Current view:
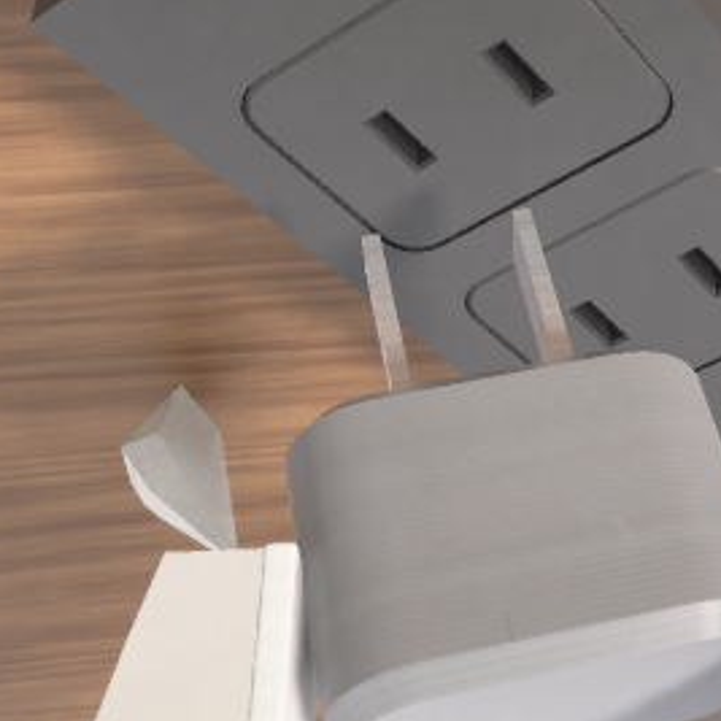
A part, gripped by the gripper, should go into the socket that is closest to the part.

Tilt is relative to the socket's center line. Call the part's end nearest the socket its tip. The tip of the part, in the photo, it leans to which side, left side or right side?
left
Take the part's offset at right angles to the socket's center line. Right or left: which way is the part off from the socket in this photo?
It's off to the left.
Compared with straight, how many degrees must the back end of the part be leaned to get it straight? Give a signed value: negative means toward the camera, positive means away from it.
-2.7°
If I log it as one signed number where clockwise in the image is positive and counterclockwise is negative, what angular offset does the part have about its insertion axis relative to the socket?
34.8°
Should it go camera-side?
Yes.
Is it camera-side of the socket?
No.
